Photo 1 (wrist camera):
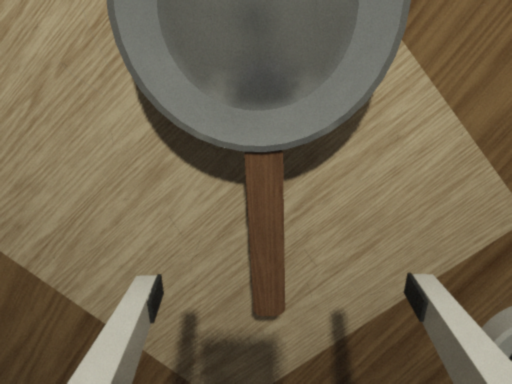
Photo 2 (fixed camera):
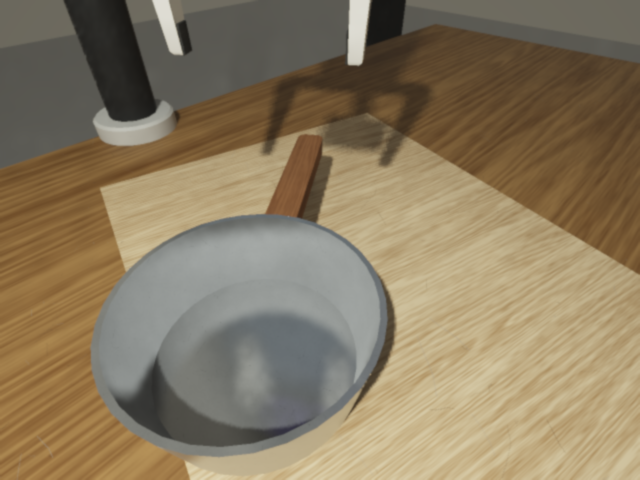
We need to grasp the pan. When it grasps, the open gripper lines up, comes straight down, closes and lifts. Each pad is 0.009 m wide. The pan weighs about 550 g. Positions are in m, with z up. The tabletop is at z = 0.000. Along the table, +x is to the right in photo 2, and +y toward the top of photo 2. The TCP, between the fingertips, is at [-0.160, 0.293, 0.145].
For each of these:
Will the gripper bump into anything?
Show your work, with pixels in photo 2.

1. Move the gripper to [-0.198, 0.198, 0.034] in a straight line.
Path of the gripper's tip: [265, 57] to [198, 329]
Height above the table: 0.145 m to 0.034 m
After 0.124 m, a finger hits the pan at [139, 265].
Answer: Yes.
